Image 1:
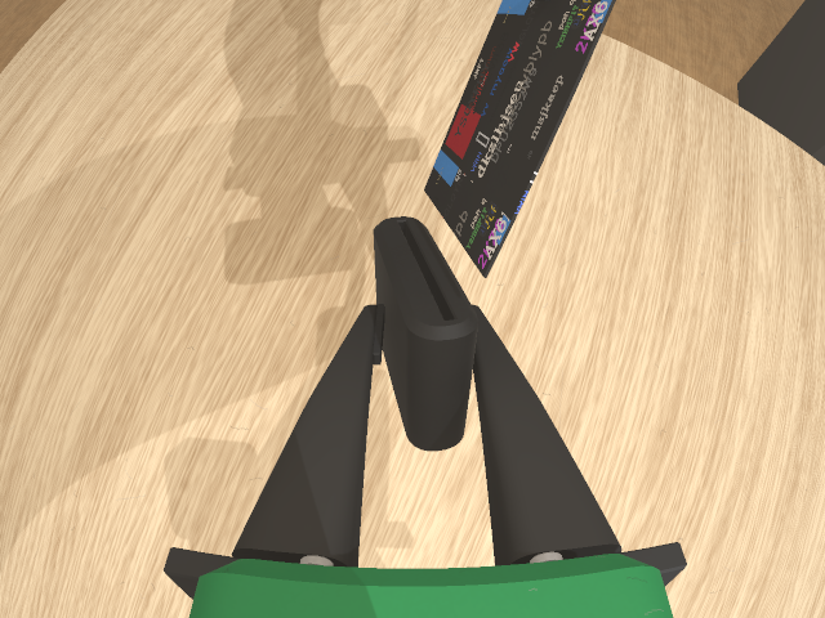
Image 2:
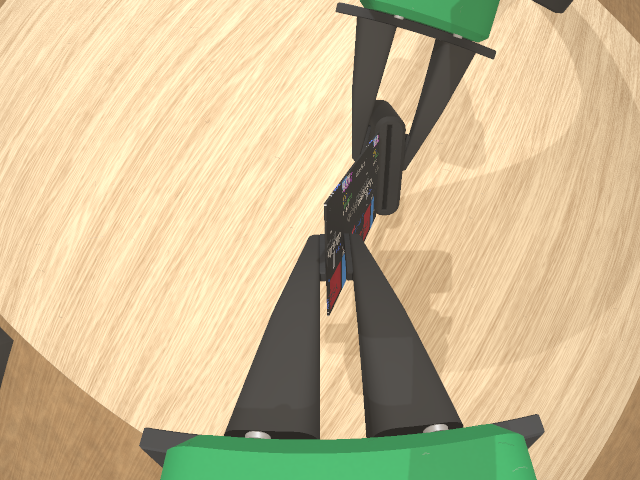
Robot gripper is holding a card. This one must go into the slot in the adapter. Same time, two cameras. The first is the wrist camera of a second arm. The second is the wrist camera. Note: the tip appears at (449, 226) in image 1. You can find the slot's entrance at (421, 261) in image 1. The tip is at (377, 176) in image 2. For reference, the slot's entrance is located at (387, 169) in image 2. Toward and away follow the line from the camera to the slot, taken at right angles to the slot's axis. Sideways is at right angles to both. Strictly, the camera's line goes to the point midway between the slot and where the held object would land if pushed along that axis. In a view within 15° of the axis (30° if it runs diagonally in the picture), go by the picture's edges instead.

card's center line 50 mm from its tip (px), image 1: (523, 57)
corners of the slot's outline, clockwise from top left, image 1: (398, 221), (405, 220), (455, 318), (444, 319)
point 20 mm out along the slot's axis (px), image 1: (422, 195)
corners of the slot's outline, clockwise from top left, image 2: (387, 125), (392, 125), (386, 209), (382, 209)
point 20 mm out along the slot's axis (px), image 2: (393, 184)
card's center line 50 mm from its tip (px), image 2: (353, 219)
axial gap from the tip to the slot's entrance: 10.5 mm
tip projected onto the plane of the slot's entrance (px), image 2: (374, 168)
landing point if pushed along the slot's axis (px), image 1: (448, 259)
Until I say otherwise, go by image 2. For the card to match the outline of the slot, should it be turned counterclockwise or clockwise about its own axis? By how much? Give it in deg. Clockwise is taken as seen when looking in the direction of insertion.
clockwise, 1 deg
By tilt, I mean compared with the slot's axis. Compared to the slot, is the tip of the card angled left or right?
Right.
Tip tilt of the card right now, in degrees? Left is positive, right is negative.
-19°
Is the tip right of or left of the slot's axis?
left
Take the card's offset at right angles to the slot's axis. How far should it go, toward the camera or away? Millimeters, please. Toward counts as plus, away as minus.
-3.4 mm
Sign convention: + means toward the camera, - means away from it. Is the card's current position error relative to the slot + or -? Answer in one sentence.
The error is +.
